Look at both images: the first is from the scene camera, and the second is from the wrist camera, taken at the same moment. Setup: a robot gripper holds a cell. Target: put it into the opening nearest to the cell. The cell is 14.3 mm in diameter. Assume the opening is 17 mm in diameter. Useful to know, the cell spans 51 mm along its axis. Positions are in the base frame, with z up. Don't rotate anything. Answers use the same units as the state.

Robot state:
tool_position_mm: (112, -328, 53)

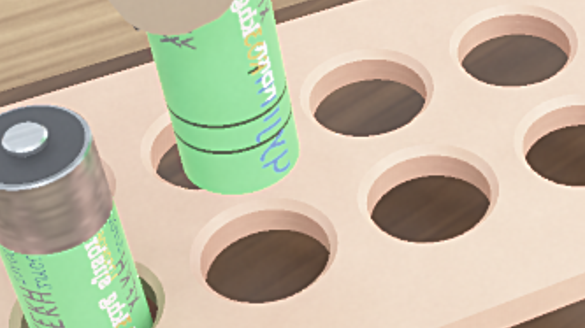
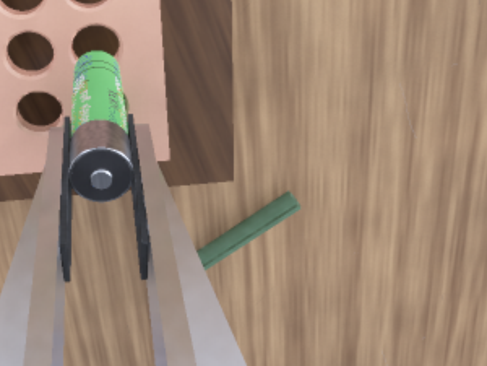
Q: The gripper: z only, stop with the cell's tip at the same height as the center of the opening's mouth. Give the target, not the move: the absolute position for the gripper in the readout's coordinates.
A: (112, -328, 36)

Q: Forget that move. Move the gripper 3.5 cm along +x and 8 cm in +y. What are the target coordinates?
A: (147, -248, 53)
